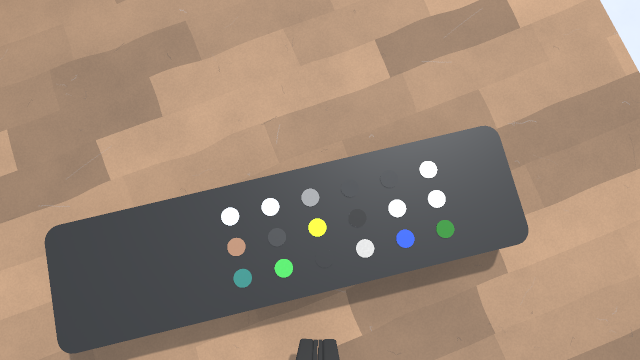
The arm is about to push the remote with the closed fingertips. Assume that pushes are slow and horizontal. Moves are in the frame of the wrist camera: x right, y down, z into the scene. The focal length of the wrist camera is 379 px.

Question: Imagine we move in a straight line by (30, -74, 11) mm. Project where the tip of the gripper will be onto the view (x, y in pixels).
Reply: (391, 164)

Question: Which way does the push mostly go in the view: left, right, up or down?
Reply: up

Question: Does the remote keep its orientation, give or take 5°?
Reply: No
